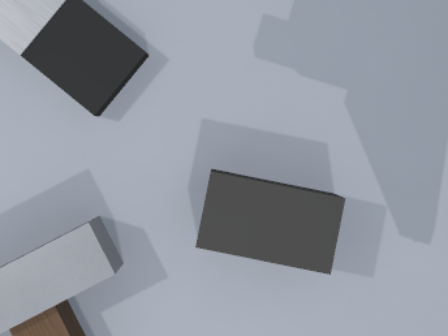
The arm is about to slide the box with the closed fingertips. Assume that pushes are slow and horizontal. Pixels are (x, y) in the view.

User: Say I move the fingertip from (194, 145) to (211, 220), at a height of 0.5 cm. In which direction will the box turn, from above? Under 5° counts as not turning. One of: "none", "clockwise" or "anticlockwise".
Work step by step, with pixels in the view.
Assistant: In the view, it goes mostly down.
The center of mass is at (268, 219).
The push's line passes left of the center of mass.
Pushing down, left of the center of mass, turns it counterclockwise.
Answer: anticlockwise
